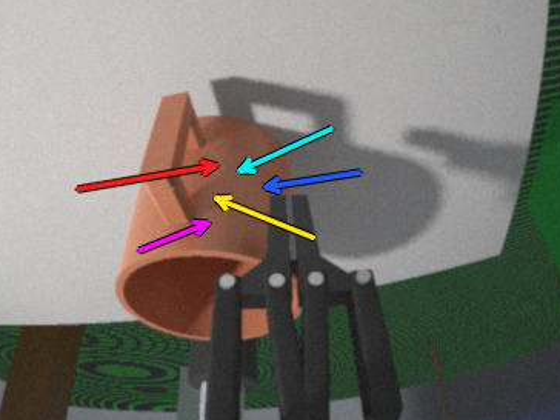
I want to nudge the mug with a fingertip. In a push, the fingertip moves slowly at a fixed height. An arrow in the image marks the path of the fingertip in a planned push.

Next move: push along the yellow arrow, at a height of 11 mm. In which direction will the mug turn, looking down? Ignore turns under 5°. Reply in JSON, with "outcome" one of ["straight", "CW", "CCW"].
{"outcome": "CW"}
